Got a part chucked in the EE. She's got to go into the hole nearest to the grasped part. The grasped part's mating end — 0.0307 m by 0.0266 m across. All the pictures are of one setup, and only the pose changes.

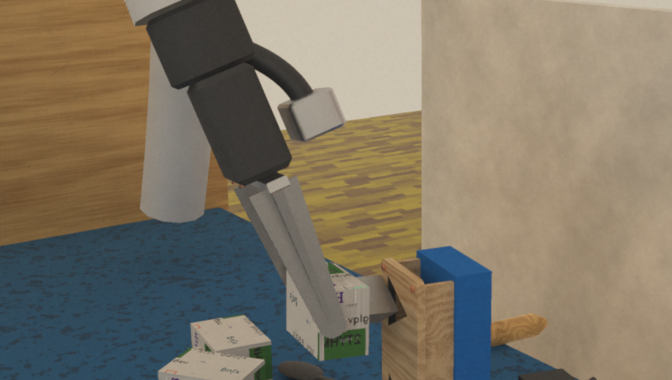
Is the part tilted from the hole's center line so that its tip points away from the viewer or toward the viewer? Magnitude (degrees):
away, 2°

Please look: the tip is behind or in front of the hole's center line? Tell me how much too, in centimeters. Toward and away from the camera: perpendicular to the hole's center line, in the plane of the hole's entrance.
behind, 0.59 cm

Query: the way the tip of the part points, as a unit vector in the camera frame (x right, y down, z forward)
[0.93, -0.06, 0.36]

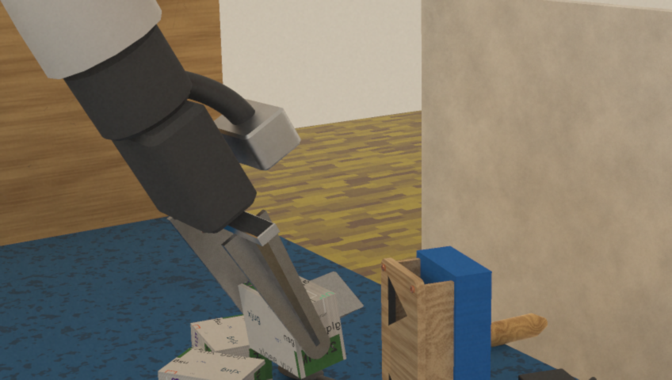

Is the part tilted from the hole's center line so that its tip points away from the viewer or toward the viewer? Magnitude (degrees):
away, 9°

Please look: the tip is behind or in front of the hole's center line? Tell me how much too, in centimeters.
in front, 0.38 cm

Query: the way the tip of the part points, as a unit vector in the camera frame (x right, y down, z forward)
[0.82, -0.29, 0.49]

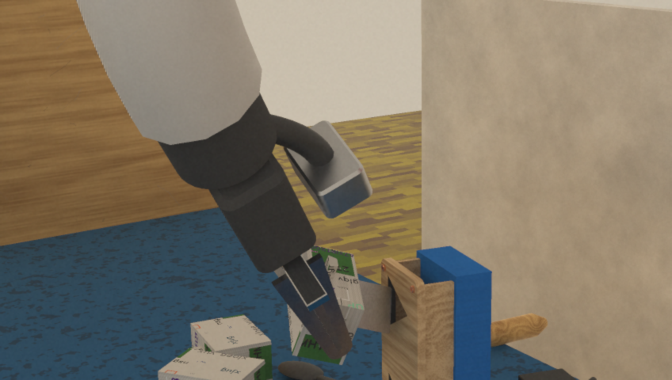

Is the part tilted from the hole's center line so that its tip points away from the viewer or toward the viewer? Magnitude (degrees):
toward, 3°

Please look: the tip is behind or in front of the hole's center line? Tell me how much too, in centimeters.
behind, 0.21 cm

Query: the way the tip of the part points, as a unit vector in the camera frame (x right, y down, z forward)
[0.95, 0.23, 0.23]

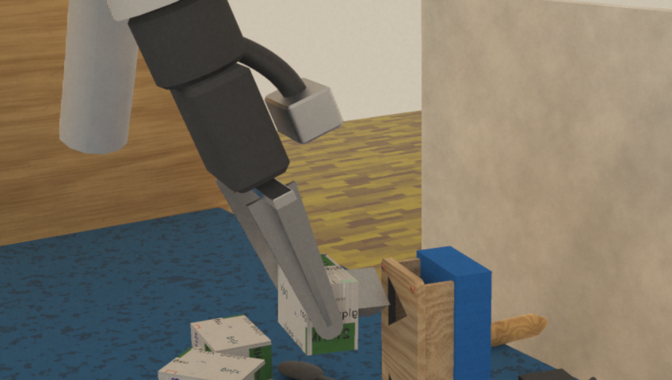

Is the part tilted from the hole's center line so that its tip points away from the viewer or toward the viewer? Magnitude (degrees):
toward, 1°

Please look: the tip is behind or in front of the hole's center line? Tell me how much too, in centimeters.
in front, 0.38 cm

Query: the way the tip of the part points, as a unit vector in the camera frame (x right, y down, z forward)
[0.95, -0.07, 0.32]

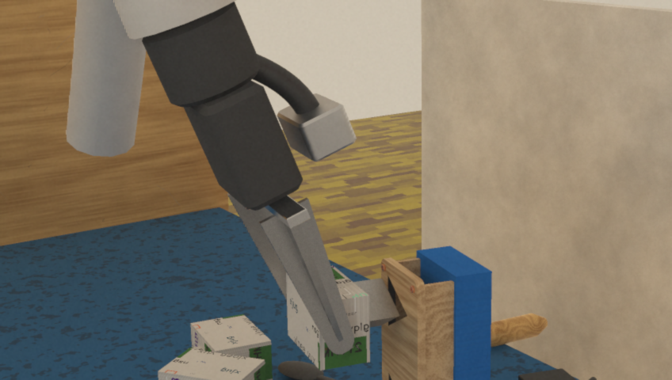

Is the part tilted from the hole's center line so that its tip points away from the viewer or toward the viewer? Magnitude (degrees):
0°

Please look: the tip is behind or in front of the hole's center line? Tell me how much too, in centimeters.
0.00 cm

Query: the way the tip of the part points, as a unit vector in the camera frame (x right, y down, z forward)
[0.94, -0.11, 0.34]

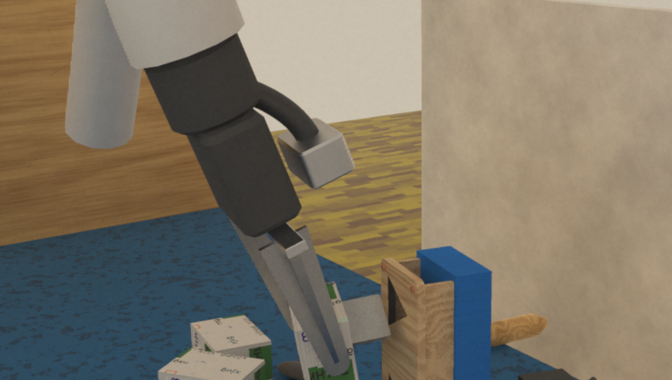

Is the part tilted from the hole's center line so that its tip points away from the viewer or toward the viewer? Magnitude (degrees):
toward, 16°

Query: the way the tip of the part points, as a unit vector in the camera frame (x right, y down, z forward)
[0.98, -0.19, 0.08]

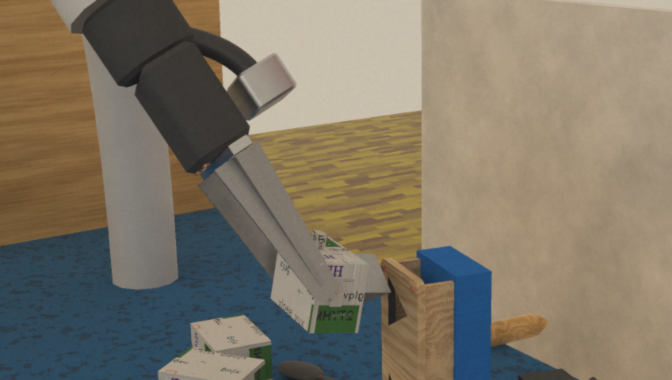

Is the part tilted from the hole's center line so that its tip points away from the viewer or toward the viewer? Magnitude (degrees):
away, 8°

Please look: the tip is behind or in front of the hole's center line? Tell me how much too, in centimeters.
in front, 0.59 cm

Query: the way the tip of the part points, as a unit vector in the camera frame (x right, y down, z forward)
[0.89, 0.05, 0.45]
